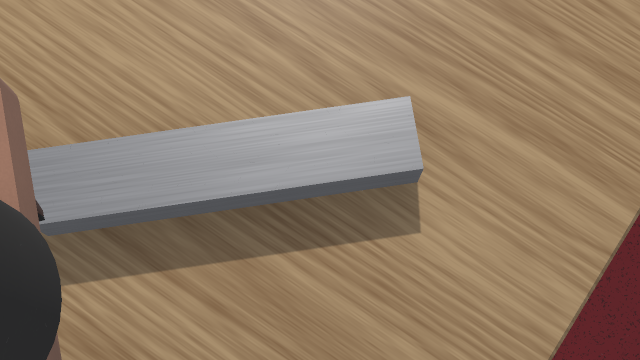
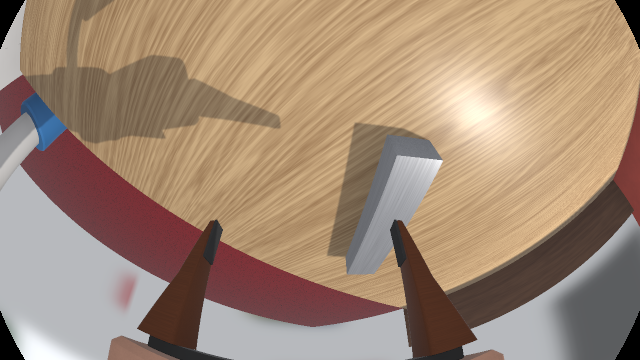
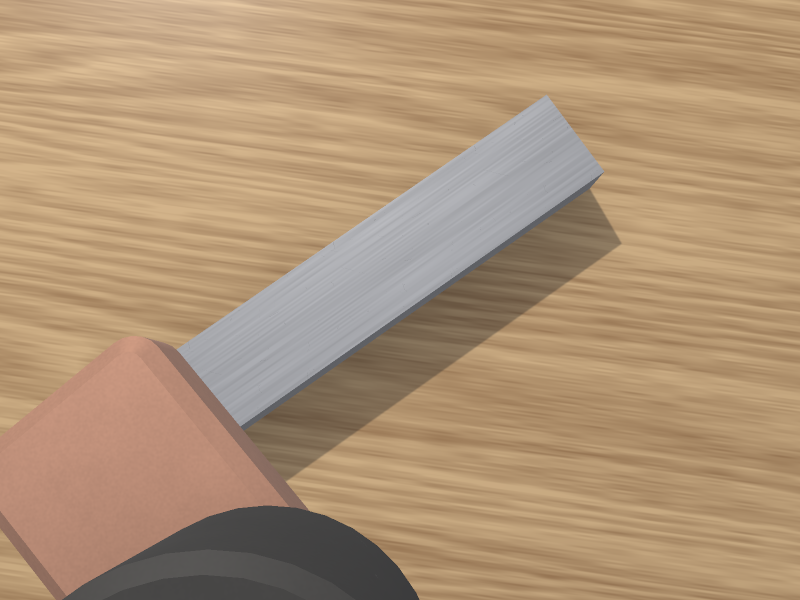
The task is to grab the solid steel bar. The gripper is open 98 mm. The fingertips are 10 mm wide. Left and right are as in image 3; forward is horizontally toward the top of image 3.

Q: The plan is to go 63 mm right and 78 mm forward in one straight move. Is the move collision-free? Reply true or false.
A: true
